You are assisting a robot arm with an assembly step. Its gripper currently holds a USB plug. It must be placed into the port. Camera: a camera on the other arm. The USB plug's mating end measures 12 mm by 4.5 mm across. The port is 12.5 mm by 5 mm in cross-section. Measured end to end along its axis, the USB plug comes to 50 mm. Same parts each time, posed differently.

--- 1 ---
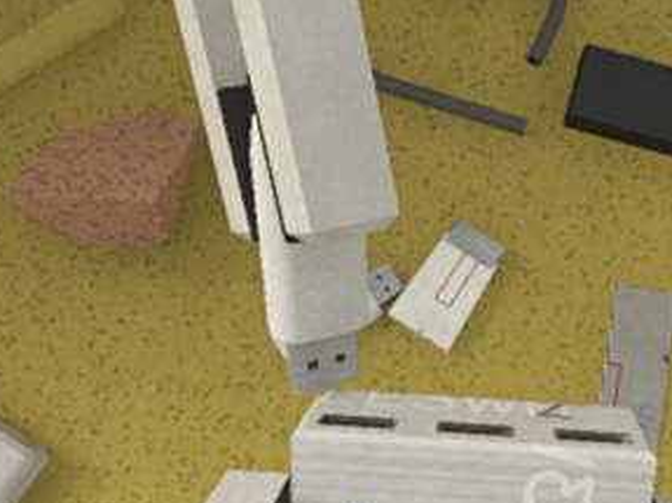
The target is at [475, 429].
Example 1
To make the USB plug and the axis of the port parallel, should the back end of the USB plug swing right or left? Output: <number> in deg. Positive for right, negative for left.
+2.5
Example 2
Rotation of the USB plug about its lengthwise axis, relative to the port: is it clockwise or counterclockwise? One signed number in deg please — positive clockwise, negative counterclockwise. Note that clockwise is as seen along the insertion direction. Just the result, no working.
-32.8
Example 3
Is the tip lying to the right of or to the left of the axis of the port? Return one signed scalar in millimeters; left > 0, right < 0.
+27
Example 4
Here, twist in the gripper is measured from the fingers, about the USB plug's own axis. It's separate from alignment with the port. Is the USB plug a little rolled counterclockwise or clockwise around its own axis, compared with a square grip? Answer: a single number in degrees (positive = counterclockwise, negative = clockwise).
-1.6
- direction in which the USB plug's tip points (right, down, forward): [-0.05, 0.85, 0.53]

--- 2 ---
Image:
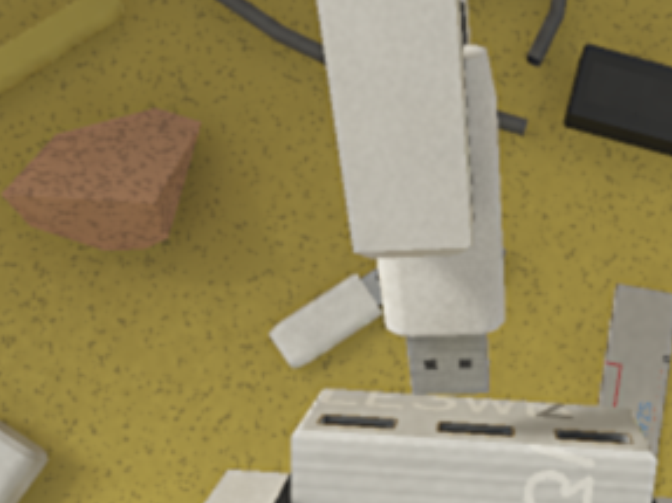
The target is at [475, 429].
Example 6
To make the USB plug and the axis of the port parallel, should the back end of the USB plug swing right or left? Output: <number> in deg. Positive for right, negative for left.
+6.4
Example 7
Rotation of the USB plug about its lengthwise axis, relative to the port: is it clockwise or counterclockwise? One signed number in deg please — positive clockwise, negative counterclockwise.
+1.0
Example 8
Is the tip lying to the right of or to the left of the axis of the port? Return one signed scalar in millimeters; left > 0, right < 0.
+4
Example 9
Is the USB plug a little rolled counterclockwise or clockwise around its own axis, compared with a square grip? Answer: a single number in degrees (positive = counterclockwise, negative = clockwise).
-1.4
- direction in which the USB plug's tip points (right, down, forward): [0.05, 0.84, 0.54]

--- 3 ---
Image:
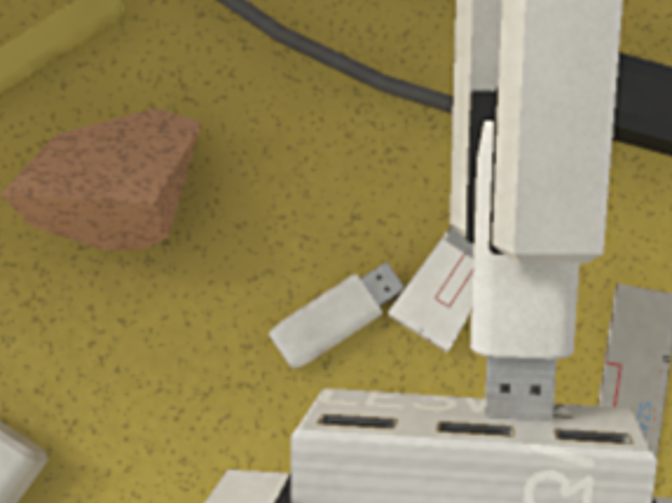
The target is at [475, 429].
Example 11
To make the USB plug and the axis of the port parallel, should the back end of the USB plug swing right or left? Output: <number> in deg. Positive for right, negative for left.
+1.5
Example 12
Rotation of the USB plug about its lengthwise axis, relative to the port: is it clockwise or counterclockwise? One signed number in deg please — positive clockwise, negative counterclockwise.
+0.9
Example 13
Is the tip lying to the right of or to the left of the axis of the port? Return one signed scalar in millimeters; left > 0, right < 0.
-7
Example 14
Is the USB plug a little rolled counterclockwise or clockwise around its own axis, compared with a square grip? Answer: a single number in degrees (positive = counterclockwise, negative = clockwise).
-17.6
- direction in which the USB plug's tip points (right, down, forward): [-0.04, 0.96, 0.27]

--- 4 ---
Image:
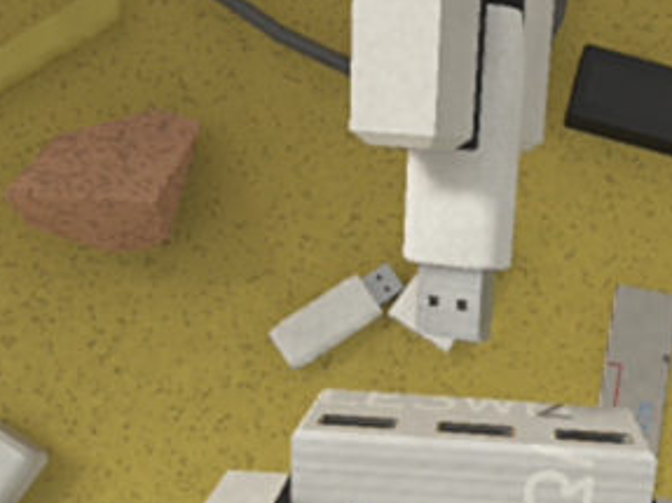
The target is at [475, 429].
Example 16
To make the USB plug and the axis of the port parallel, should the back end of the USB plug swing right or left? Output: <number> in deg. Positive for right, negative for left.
-0.1
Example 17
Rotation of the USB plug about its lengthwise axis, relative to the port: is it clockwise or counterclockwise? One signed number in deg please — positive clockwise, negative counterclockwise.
+27.2
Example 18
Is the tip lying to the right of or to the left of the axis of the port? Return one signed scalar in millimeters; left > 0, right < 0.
+5
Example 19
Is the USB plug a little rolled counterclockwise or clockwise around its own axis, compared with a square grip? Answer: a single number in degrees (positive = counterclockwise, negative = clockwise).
0.0
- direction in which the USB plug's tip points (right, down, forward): [-0.07, 0.97, 0.22]

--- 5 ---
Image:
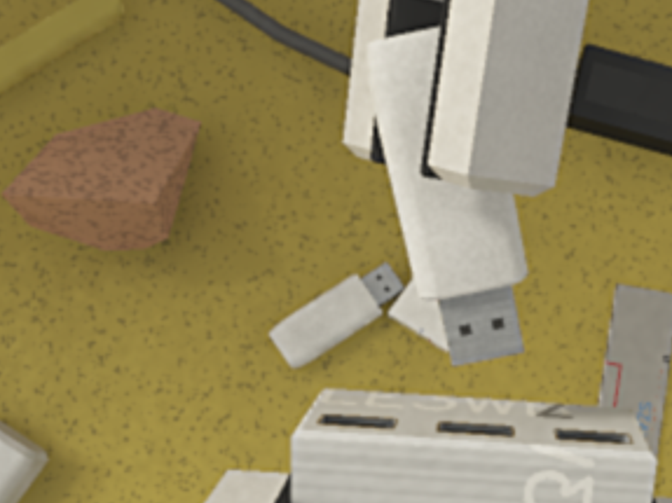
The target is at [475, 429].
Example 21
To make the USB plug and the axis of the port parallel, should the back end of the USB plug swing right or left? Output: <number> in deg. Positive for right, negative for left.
+15.1
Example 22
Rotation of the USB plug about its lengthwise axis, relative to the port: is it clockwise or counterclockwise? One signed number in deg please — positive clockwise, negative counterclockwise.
-1.5
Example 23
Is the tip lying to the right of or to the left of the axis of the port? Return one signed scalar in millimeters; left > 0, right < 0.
-1
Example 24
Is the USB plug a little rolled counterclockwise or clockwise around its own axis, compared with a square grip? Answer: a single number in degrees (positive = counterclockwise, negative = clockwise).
-29.6
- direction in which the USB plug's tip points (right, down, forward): [0.20, 0.92, 0.33]

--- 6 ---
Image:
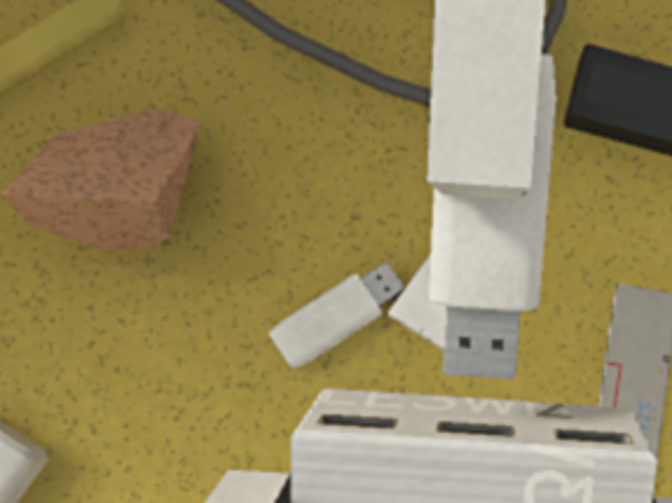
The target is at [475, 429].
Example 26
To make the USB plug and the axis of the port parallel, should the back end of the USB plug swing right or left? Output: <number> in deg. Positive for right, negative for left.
0.0
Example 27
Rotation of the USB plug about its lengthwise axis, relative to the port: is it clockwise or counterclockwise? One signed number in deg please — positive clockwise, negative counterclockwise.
0.0
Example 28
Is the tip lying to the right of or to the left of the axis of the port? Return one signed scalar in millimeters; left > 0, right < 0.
0
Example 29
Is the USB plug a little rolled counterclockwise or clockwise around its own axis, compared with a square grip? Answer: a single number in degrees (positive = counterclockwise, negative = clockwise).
0.0
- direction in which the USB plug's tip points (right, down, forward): [-0.07, 0.96, 0.27]

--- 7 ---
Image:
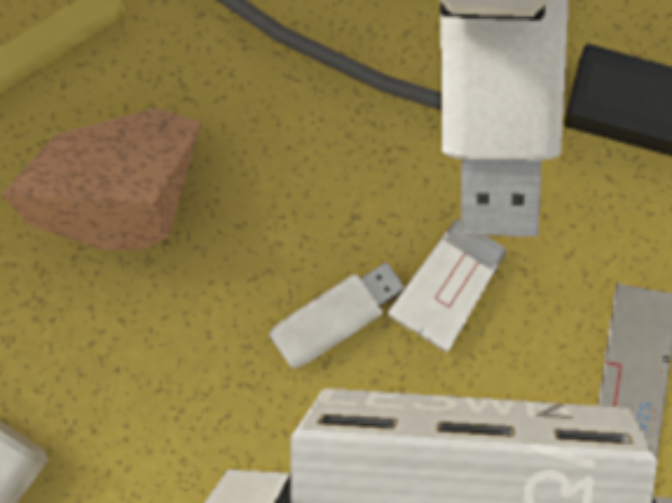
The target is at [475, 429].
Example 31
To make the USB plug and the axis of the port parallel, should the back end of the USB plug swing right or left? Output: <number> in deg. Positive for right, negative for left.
+2.6
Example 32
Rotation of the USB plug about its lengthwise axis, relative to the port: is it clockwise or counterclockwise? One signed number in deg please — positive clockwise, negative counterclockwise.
0.0
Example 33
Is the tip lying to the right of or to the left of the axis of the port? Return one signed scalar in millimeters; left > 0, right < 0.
-2
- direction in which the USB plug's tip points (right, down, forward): [-0.02, 0.92, 0.39]

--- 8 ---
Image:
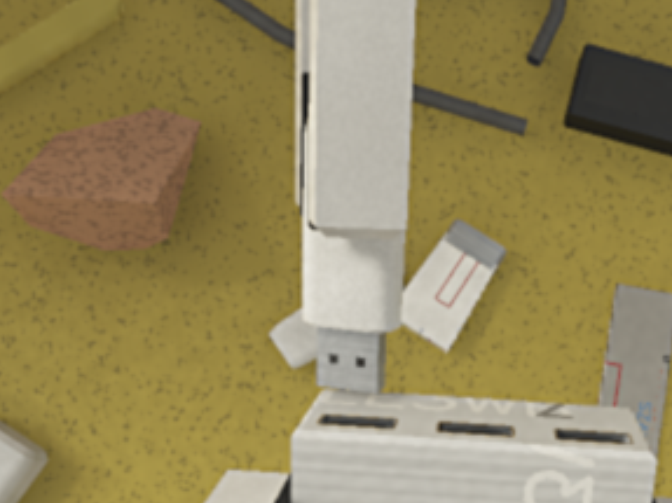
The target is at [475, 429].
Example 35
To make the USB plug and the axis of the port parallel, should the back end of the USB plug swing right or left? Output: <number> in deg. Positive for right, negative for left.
0.0
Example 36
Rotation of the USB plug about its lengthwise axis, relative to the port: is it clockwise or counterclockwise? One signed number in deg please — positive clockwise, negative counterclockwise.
+12.0
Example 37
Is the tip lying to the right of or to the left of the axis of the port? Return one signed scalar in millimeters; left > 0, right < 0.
+22
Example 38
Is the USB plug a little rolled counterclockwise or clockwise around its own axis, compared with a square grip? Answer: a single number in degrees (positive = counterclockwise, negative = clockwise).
-28.9
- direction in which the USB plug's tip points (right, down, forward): [-0.07, 0.96, 0.27]
